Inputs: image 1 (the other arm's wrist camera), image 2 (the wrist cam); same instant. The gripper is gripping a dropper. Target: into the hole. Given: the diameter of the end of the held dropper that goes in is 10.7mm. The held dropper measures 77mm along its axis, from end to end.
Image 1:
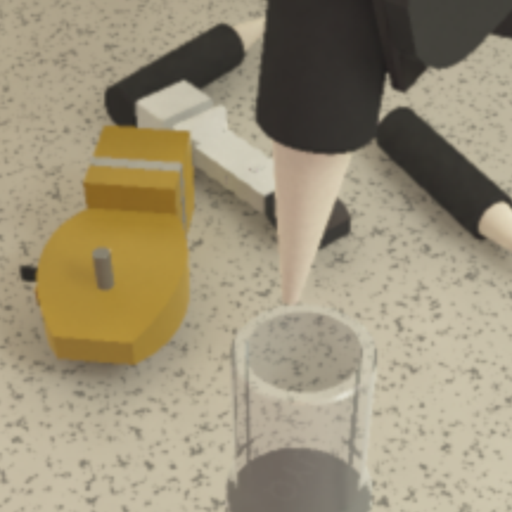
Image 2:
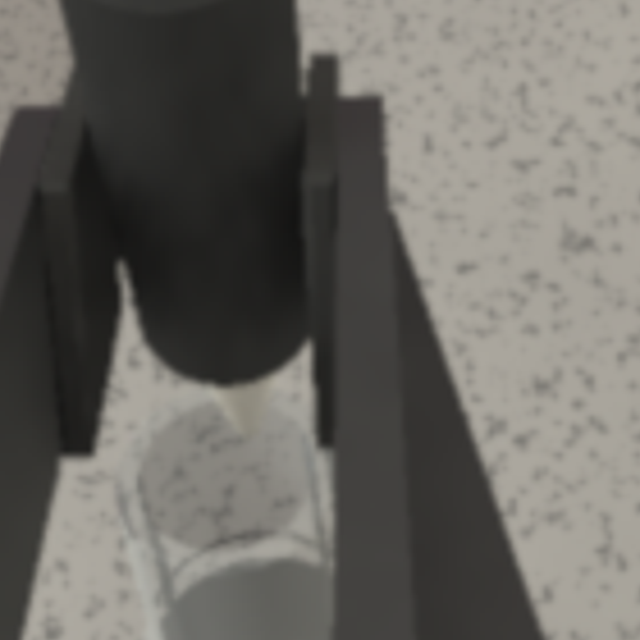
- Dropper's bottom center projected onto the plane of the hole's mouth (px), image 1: [289, 340]
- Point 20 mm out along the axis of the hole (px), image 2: [199, 336]
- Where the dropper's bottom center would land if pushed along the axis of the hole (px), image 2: [257, 472]
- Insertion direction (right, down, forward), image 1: [0.00, 0.63, 0.78]

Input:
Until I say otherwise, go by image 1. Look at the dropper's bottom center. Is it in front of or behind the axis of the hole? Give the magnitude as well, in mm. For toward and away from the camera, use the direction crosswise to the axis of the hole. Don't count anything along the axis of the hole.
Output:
2.1 mm behind

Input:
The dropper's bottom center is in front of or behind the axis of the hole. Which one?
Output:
Behind
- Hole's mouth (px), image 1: [303, 350]
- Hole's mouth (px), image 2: [225, 472]
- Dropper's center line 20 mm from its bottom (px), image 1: [310, 160]
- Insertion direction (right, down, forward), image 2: [0.07, 0.76, 0.64]
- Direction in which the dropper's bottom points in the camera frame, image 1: [-0.12, 0.75, 0.65]

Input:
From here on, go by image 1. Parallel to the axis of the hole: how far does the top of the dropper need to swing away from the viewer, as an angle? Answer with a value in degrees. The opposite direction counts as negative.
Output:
-11

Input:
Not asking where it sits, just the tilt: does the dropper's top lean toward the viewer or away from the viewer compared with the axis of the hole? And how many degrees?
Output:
11 deg away
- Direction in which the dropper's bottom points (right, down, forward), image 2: [0.02, 0.61, 0.79]
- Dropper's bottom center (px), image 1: [289, 301]
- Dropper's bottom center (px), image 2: [249, 426]
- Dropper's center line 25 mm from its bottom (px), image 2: [228, 298]

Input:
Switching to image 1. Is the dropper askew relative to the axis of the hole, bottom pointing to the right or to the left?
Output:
Left

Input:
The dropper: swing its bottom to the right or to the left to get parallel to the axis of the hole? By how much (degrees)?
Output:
6 deg right

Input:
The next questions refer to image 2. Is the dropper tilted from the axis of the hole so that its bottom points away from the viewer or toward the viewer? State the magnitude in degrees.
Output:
12 deg away

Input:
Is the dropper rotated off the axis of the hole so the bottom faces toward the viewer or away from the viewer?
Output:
Away
